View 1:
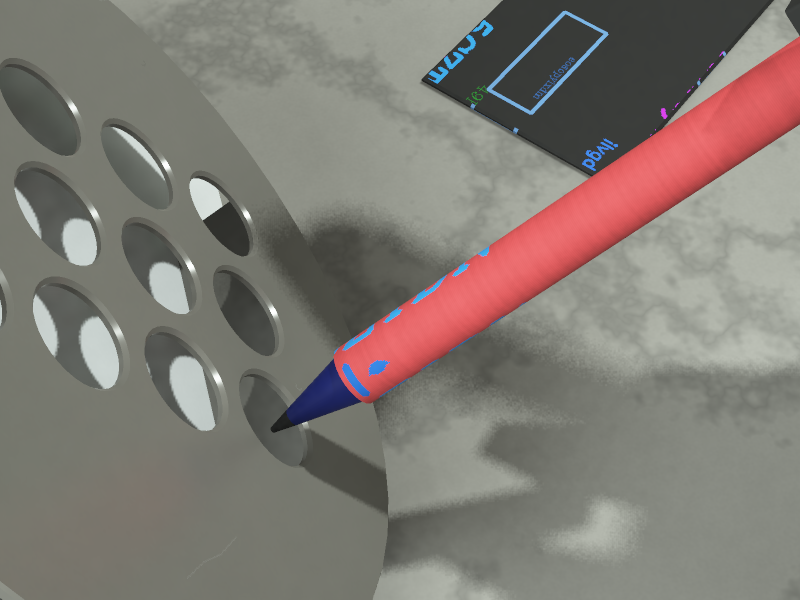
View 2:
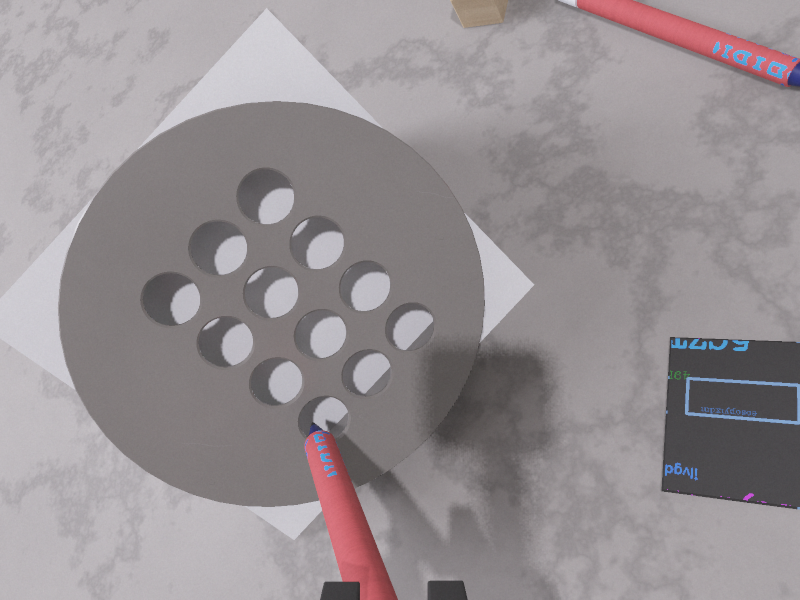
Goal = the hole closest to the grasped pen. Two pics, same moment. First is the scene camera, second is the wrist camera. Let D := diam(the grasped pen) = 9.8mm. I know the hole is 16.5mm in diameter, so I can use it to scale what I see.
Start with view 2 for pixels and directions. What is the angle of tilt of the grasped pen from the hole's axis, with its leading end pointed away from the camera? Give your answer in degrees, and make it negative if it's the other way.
+1
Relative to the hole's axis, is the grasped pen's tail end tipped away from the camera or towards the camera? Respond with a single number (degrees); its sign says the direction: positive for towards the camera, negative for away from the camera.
+1
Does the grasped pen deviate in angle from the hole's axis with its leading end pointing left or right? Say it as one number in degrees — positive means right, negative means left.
-1
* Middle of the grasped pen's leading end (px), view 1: (272, 430)
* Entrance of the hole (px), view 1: (276, 417)
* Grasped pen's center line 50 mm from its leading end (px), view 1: (532, 257)
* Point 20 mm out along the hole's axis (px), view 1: (376, 356)
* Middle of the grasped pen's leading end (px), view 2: (312, 423)
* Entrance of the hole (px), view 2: (324, 420)
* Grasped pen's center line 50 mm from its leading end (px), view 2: (338, 499)
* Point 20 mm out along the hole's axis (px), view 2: (333, 447)
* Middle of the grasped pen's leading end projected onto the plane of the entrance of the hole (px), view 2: (312, 423)
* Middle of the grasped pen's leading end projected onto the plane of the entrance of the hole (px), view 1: (271, 430)
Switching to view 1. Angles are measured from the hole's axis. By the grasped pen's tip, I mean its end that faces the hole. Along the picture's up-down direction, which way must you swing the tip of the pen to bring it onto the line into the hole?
Upward
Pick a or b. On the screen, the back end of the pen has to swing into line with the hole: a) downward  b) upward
a
